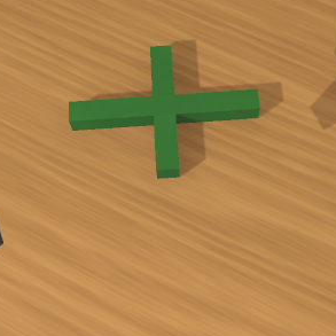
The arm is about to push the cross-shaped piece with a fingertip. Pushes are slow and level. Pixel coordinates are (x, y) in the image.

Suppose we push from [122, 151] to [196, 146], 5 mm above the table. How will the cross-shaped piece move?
It slides, and turns counterclockwise by about 30° (seen from above).

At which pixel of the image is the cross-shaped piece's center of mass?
[164, 110]

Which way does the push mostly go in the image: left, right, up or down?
right
